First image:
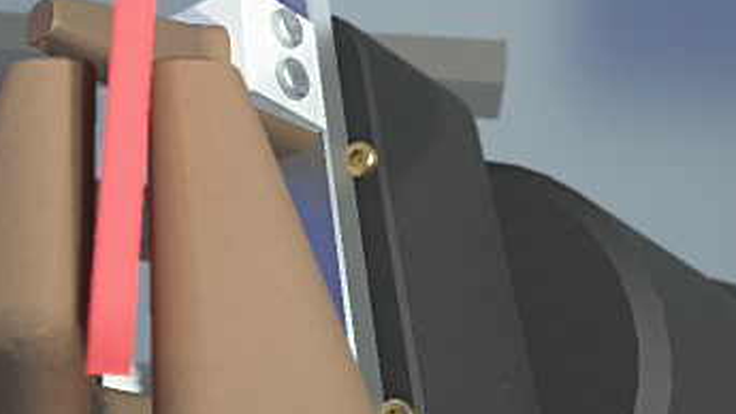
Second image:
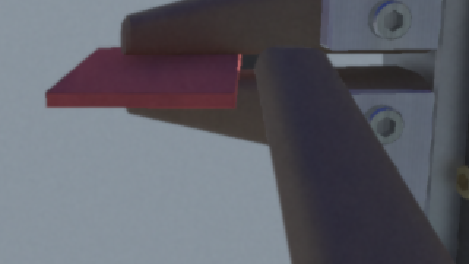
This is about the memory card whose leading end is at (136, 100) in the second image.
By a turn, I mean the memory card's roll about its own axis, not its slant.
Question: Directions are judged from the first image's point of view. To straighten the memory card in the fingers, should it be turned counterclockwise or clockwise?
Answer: counterclockwise
